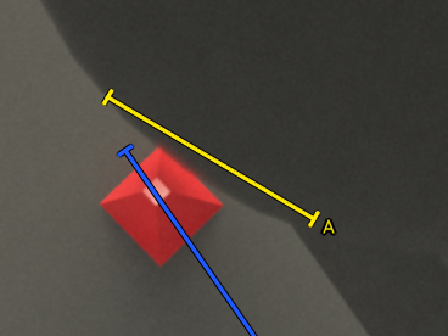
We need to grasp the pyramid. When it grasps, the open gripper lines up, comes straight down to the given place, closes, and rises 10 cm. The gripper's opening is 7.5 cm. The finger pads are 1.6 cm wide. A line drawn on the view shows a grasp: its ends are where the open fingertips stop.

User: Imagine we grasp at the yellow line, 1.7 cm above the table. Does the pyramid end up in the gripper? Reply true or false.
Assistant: false
